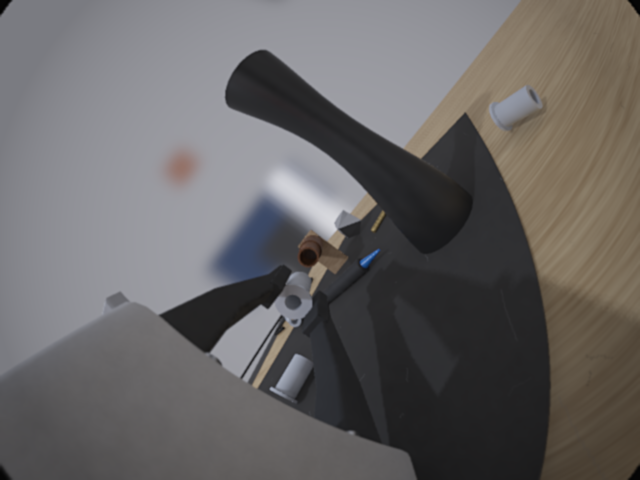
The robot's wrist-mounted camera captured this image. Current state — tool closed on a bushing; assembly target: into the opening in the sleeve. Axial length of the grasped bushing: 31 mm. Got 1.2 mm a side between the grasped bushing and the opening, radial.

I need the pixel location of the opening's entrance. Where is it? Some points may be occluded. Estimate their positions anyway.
(308, 257)

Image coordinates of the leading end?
(300, 282)

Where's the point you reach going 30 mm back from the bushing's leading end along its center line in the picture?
(293, 301)

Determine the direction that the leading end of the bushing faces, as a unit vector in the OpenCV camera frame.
[0.04, -0.18, 0.98]

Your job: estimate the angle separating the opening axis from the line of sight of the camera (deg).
15 deg

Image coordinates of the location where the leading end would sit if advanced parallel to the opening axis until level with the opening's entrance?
(310, 253)

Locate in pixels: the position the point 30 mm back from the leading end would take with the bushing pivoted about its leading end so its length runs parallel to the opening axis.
(293, 301)

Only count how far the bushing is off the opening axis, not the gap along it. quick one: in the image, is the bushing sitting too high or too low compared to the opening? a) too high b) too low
a

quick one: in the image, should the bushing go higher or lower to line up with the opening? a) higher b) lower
b
